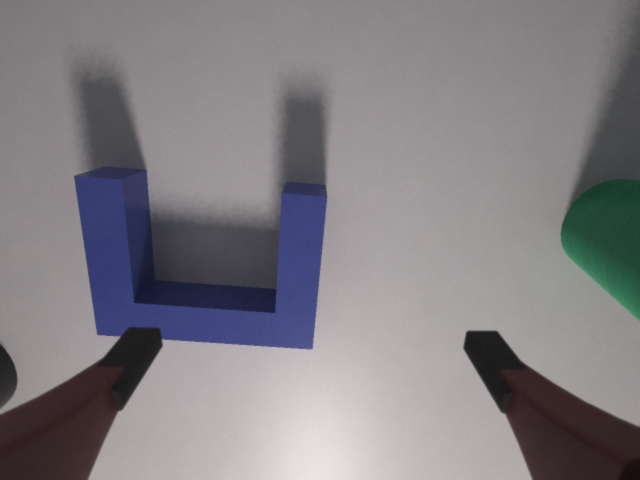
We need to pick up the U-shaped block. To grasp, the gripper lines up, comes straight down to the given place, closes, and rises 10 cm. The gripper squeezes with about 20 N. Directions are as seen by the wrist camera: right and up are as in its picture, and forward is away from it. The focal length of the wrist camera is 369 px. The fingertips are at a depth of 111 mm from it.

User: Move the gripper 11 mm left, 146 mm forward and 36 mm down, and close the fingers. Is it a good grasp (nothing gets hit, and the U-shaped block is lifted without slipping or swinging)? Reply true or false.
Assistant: false

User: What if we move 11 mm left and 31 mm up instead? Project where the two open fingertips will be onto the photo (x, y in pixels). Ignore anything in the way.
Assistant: [125, 232] and [427, 236]

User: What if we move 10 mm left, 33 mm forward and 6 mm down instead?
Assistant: [172, 331] and [405, 333]
